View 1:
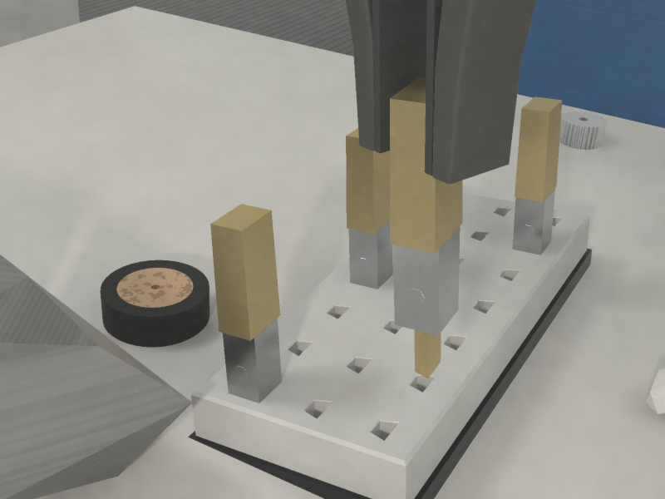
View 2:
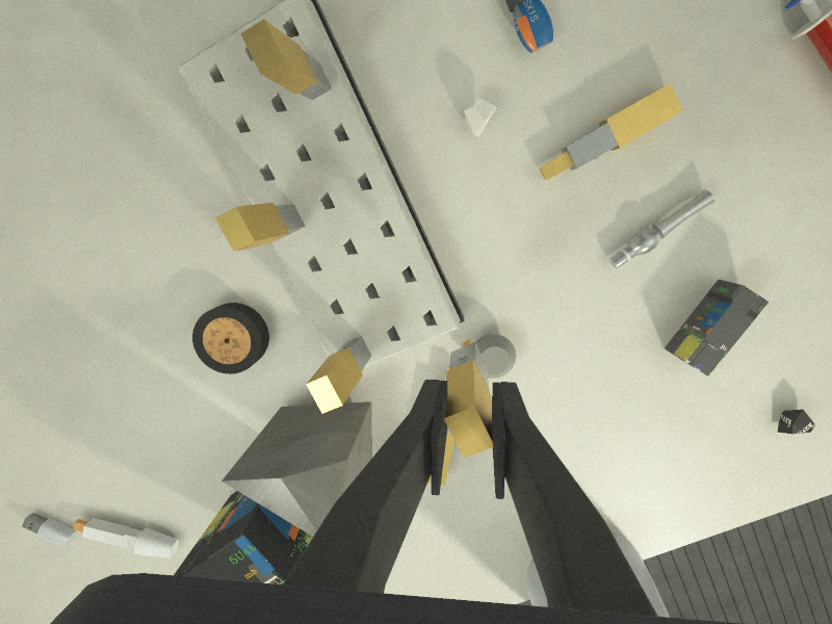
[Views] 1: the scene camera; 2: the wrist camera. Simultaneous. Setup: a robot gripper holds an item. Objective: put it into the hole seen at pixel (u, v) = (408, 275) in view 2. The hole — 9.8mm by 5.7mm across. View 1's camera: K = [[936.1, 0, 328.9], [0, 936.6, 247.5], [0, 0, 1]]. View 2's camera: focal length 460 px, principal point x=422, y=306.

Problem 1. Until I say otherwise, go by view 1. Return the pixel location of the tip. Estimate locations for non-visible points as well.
x=426, y=368
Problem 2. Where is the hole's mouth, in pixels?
x=421, y=381
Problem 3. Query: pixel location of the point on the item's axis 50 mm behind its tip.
x=426, y=204
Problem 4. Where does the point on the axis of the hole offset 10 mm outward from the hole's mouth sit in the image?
x=421, y=356
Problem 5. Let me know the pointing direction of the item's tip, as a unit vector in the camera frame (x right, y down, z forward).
[0.05, 0.88, 0.48]
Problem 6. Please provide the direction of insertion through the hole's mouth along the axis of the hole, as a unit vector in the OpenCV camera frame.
[0.03, 0.89, 0.45]
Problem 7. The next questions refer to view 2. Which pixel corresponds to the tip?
x=469, y=346
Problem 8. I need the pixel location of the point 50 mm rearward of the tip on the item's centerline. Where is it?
x=469, y=392
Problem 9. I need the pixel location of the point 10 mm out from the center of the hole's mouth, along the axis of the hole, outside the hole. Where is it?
x=405, y=278
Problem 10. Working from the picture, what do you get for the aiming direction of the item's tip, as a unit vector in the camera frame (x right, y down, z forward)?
[0.10, -0.28, 0.95]
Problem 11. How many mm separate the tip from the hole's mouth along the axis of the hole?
36 mm
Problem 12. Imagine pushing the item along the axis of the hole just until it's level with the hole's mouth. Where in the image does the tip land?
x=470, y=325
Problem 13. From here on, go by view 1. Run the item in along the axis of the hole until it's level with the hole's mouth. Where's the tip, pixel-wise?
x=424, y=472
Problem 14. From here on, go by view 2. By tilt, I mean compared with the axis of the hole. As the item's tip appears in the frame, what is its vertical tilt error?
Tip tilted up
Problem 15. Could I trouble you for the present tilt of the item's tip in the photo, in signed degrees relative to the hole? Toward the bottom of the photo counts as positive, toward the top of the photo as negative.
-2°
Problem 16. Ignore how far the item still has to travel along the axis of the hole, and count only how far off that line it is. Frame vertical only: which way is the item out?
Toward the bottom
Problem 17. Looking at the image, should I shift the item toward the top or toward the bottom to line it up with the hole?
Shift it toward the top of the image.
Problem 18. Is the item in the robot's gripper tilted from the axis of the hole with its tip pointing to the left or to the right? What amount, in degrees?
Left, 1°
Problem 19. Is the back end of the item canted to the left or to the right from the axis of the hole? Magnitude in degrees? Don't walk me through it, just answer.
Right, 1°
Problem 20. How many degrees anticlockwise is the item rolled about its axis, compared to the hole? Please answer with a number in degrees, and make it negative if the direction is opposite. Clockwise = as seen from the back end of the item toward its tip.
1
